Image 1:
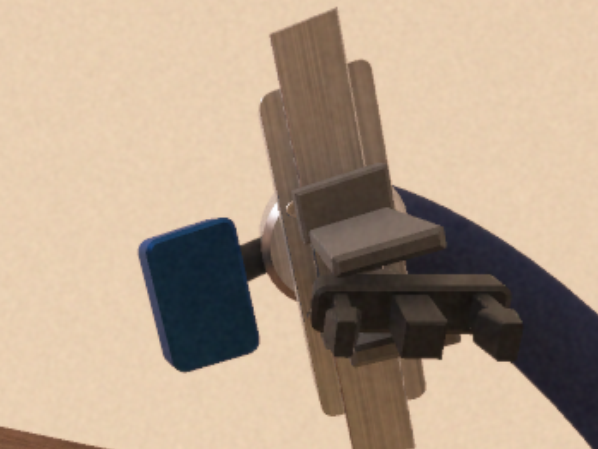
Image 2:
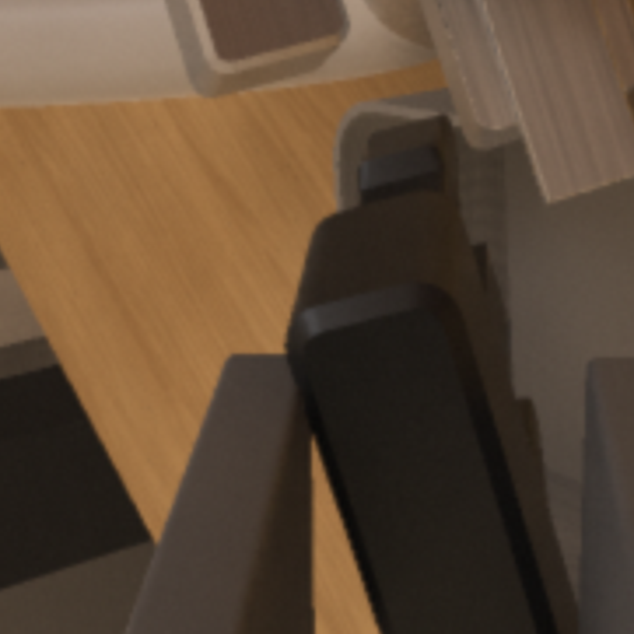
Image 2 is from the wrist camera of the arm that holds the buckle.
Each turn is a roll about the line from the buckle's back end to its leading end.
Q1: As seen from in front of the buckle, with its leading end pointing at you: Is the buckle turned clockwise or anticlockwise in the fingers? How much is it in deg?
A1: clockwise, 16 degrees
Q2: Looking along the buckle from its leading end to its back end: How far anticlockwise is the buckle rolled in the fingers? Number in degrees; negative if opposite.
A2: -16
